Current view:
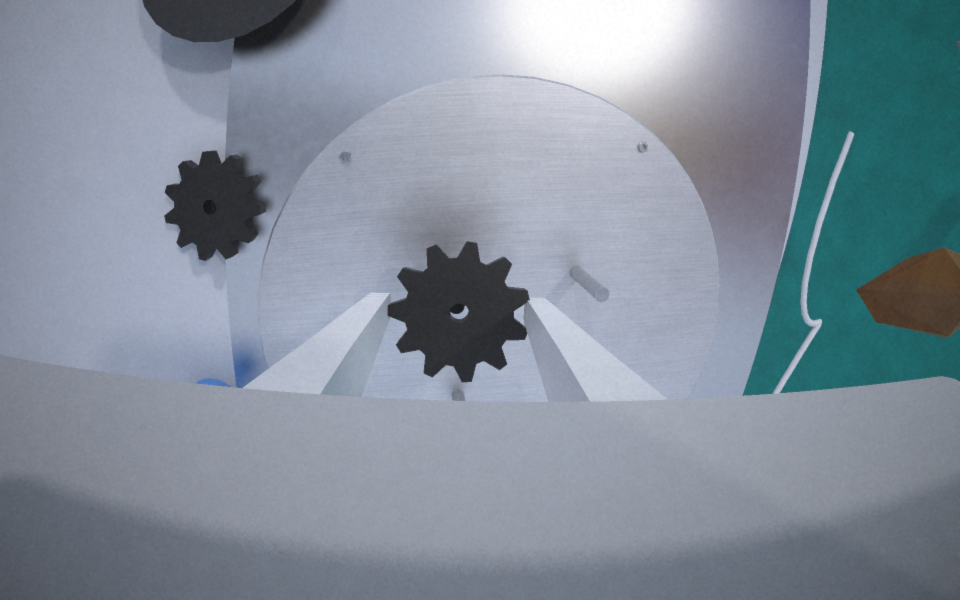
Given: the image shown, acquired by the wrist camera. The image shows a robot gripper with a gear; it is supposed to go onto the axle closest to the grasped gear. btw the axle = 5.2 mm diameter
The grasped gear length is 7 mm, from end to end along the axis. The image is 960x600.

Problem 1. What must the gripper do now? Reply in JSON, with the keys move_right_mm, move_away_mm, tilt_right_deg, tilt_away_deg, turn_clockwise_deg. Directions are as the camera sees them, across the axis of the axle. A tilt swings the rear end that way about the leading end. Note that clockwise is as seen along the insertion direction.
{"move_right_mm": -0.6, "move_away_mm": 1.3, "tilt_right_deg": 2, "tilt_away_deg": 13, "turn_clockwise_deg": 0}

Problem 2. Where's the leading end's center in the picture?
(459, 309)

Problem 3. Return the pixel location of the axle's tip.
(456, 306)

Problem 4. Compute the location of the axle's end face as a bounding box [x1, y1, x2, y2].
[448, 298, 464, 314]

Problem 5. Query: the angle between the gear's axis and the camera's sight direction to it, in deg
8.0 deg

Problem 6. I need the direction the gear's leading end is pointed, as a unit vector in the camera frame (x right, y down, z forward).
[-0.04, -0.12, 0.99]

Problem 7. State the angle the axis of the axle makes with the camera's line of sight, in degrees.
19.9 deg

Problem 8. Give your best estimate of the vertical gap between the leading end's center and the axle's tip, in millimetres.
7 mm

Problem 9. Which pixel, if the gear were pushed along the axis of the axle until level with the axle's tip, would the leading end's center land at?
(457, 302)

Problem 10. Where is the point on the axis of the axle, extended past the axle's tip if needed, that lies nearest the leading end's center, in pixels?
(458, 314)
